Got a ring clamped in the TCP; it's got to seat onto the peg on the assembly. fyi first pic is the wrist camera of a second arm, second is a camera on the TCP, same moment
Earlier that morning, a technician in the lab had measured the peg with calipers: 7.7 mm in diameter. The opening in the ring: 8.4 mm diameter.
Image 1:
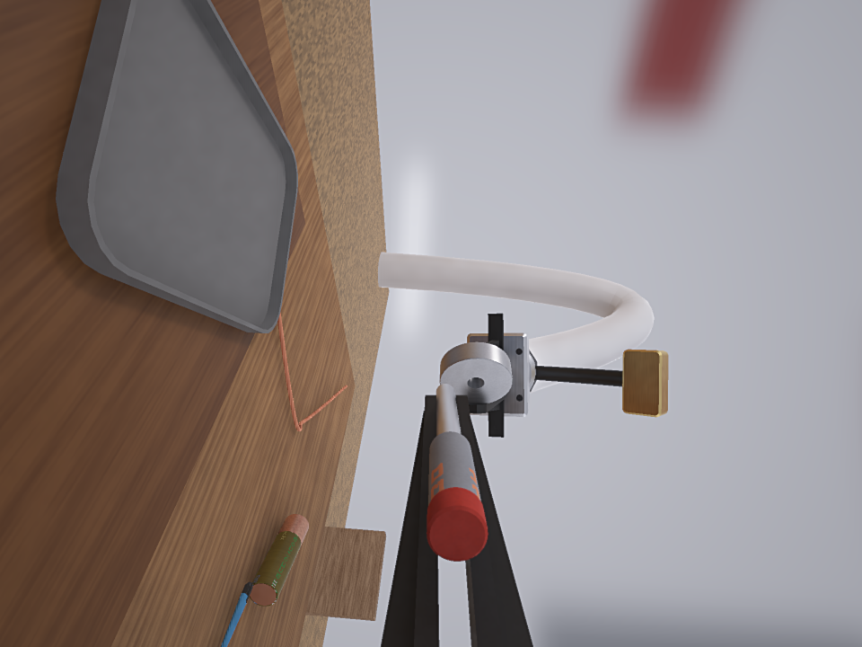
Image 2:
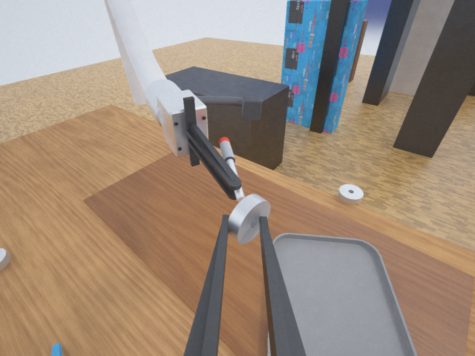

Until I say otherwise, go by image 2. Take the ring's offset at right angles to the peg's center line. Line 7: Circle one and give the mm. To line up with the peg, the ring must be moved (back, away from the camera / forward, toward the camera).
Back, away from the camera, 17 mm
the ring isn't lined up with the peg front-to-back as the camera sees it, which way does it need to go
back, away from the camera
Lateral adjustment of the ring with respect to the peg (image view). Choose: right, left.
Right
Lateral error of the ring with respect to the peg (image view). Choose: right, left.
Left
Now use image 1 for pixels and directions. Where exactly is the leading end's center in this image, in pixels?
x=475, y=383
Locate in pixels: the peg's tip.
x=445, y=391
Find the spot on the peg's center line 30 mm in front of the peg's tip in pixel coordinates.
x=443, y=373
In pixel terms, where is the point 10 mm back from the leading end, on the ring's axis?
x=475, y=367
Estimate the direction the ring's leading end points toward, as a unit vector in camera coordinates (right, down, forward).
[-0.04, 0.68, -0.73]
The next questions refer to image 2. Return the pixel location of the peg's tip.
x=241, y=199
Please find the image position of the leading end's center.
x=243, y=215
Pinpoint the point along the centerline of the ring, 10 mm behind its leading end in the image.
x=254, y=222
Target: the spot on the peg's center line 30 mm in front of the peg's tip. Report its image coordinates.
x=249, y=226
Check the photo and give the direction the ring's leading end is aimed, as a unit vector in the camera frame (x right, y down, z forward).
[-0.72, -0.44, 0.54]
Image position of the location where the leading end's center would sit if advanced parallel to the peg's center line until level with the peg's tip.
x=235, y=186
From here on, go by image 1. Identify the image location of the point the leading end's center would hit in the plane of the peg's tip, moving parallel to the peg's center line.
x=482, y=403
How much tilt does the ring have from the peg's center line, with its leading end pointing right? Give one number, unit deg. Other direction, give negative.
-8.8
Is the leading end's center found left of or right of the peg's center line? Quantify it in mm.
Right, 14 mm
